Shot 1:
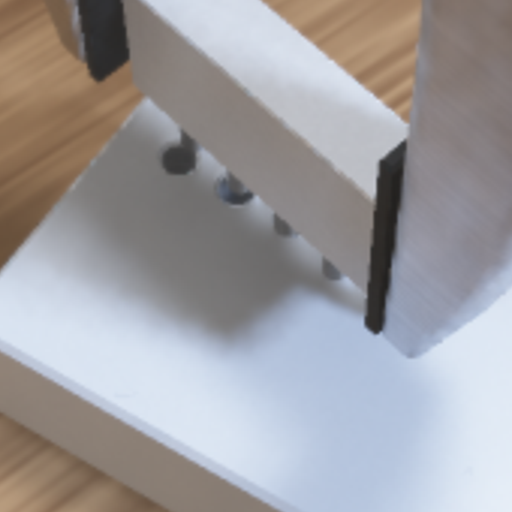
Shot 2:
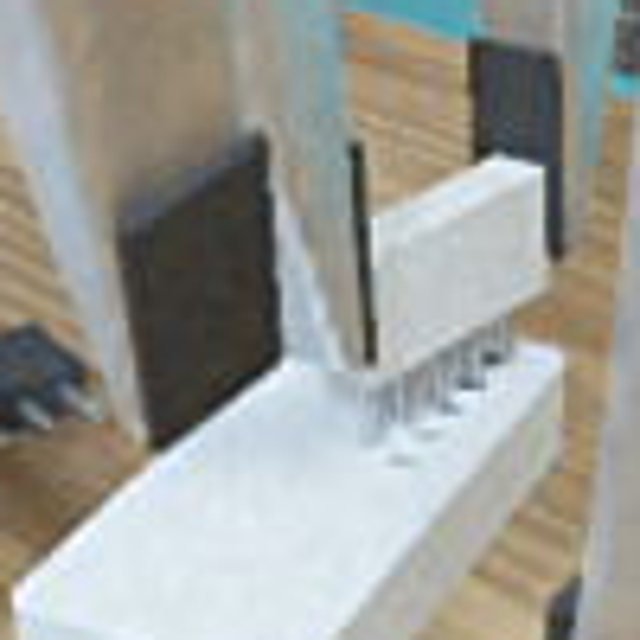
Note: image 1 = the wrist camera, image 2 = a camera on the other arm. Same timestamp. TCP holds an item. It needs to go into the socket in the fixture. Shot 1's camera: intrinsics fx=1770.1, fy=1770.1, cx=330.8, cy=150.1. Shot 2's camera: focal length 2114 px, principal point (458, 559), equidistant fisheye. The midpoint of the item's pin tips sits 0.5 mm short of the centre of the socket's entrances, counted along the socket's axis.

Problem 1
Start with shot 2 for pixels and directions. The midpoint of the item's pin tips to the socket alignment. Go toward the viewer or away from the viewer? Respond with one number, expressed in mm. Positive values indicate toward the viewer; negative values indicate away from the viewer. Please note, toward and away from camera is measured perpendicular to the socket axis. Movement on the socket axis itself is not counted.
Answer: +0.7
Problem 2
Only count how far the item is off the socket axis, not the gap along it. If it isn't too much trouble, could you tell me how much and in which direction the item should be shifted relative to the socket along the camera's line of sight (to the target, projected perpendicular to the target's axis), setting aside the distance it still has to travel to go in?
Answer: 0.7 mm toward the camera
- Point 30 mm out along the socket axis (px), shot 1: (309, 58)
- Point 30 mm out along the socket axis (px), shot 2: (455, 222)
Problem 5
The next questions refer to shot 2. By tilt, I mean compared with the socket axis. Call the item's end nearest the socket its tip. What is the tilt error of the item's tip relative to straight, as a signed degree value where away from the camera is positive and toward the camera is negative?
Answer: -2°
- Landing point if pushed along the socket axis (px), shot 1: (287, 227)
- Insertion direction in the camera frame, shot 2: [-0.03, 0.83, 0.56]
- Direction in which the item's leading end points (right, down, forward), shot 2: [0.04, 0.85, 0.53]
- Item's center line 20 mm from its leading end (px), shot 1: (287, 132)
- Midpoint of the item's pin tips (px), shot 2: (440, 401)
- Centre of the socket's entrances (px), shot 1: (294, 218)
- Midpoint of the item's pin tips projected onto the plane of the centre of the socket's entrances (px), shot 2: (440, 404)
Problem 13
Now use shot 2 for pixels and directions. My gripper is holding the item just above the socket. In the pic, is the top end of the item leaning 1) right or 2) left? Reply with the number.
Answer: 2
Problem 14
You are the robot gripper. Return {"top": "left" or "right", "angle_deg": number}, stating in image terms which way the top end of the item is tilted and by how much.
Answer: {"top": "left", "angle_deg": 4}
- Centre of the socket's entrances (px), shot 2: (449, 406)
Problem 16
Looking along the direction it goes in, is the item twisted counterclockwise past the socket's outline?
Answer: No.
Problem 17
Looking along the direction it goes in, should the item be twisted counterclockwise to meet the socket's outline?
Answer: Yes.
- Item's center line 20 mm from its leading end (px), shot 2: (434, 277)
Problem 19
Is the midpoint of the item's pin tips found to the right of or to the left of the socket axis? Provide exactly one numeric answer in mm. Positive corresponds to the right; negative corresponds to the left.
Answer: -1.4
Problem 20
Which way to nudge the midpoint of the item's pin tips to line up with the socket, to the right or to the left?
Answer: Right
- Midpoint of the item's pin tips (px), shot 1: (287, 224)
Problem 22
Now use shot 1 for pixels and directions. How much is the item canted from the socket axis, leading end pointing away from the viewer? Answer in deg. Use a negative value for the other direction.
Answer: +4
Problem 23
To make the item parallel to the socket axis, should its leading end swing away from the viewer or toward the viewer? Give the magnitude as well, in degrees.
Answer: 4° toward
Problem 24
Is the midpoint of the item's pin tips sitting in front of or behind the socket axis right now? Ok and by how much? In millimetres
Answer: 1.3 mm in front
